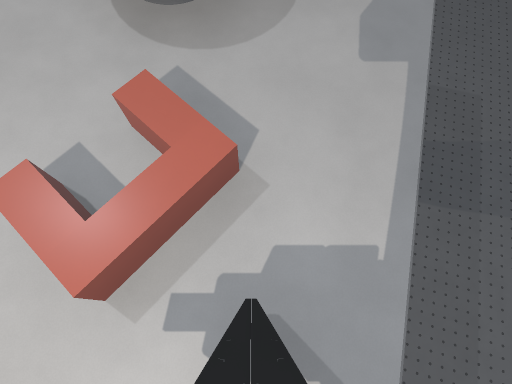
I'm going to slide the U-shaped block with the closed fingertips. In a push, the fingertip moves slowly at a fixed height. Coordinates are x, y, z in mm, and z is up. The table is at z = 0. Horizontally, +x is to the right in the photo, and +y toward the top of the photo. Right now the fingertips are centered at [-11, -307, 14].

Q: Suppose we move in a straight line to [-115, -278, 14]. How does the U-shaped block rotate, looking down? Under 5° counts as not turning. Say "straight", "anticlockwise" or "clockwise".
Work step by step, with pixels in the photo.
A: The push goes from [251, 309] to [41, 248].
In the photo, it goes mostly left.
The center of mass is at [133, 187].
The push's line passes below the center of mass.
Pushing left, below the center of mass, turns it clockwise.
Answer: clockwise
